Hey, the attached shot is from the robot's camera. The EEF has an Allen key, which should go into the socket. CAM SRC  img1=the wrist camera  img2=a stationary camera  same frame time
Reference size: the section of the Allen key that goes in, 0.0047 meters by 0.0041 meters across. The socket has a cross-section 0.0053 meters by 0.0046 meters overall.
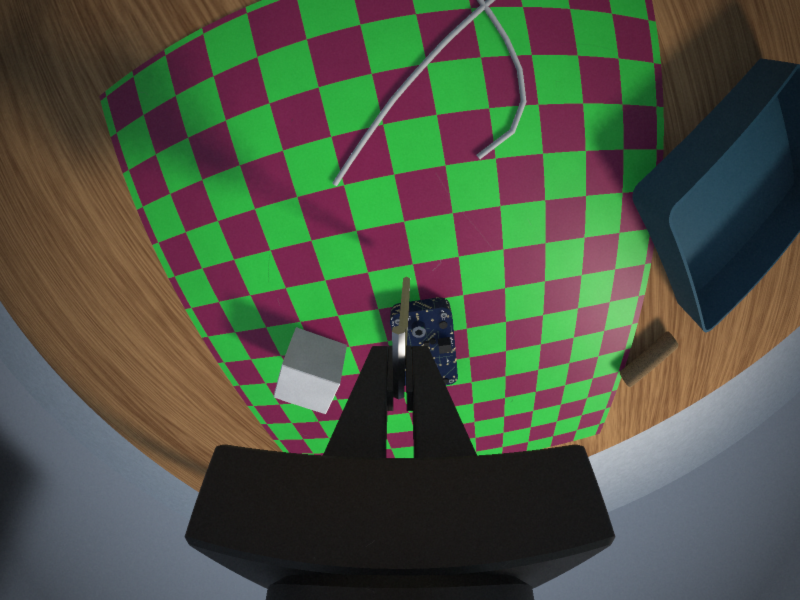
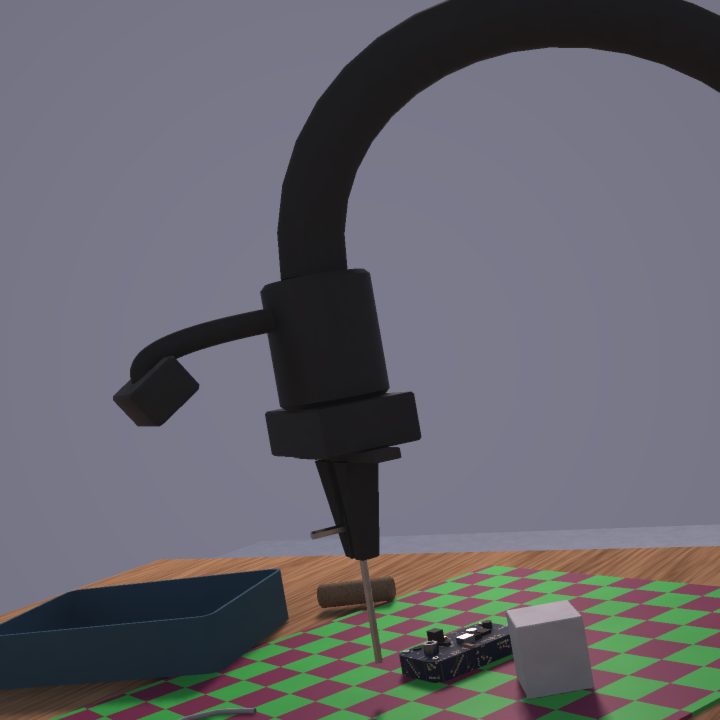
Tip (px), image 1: (406, 279)
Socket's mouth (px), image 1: (418, 332)
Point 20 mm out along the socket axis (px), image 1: (420, 353)
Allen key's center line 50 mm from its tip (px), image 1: (402, 335)
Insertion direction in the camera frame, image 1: [0.00, -0.55, 0.84]
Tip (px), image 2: (379, 662)
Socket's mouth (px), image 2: (430, 642)
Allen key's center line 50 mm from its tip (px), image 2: (366, 579)
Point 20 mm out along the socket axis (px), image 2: (424, 610)
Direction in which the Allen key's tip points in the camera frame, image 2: [0.15, 0.99, 0.06]
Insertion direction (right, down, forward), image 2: [0.17, 0.99, 0.02]
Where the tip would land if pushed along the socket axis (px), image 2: (379, 662)
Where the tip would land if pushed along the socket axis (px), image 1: (406, 279)
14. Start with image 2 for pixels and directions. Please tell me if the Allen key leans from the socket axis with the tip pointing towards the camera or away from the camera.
Away
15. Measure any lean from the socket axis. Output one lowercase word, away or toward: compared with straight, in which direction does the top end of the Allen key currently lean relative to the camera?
toward
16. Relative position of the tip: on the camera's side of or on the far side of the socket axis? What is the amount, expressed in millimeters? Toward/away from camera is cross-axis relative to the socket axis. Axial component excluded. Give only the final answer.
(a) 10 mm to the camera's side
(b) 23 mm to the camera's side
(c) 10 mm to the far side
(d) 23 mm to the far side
b
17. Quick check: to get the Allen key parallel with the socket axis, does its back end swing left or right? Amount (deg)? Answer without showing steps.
Left, 1 degree
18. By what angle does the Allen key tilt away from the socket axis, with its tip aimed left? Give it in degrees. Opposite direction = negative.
+1
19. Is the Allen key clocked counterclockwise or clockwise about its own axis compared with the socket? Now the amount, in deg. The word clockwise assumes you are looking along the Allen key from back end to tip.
Hard to tell from this view: somewhere between 17 degrees clockwise and 17 degrees counterclockwise. A closer look or another angle would help.
